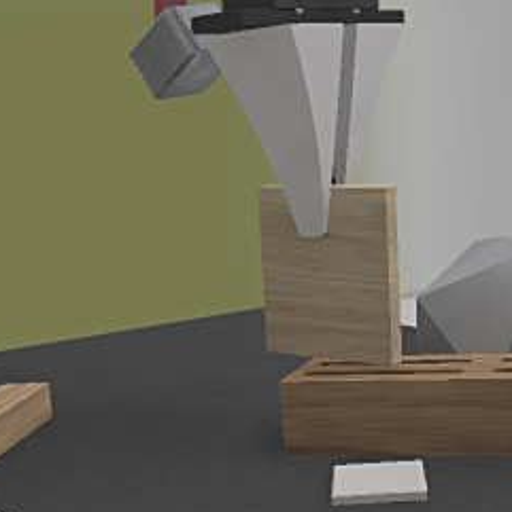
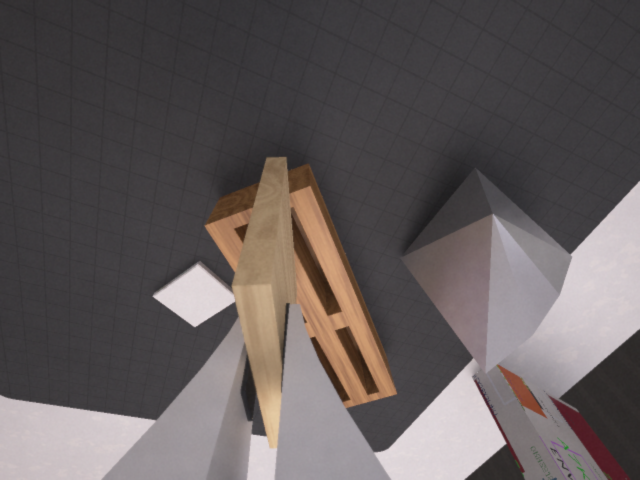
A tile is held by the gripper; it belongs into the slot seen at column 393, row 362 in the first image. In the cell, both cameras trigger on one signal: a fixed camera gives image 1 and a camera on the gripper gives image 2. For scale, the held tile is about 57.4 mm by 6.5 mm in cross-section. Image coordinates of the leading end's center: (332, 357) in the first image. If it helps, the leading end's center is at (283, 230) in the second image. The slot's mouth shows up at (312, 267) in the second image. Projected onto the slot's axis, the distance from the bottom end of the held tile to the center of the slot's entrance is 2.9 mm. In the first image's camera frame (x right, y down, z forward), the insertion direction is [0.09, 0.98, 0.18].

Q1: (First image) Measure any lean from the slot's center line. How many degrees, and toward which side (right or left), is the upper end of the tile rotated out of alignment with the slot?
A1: 2° to the right
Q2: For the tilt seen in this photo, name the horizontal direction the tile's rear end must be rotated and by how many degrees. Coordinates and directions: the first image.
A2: Left, 2°
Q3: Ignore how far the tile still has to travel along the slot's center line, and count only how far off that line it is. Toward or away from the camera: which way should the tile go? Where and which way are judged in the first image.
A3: Toward the camera
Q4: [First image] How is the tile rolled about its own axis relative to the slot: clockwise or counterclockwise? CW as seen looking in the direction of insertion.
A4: clockwise
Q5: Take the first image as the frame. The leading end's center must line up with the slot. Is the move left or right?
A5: right
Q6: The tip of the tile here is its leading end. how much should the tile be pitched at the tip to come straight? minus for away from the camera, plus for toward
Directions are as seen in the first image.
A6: +2°
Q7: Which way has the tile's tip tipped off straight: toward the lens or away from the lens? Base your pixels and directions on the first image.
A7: Away from the lens, by 2°.
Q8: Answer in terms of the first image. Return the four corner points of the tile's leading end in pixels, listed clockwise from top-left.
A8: (267, 352), (277, 349), (402, 362), (392, 366)
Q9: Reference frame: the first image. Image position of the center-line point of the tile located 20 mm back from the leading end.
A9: (329, 305)
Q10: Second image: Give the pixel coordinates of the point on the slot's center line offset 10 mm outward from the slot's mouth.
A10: (313, 282)
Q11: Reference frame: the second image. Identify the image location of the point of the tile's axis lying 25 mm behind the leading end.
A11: (280, 271)
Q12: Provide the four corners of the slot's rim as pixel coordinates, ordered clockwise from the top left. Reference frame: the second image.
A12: (275, 213), (293, 206), (342, 311), (327, 316)
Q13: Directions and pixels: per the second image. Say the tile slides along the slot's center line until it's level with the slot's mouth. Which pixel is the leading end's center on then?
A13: (284, 226)
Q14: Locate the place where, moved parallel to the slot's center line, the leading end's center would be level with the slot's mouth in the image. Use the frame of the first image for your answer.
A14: (333, 364)
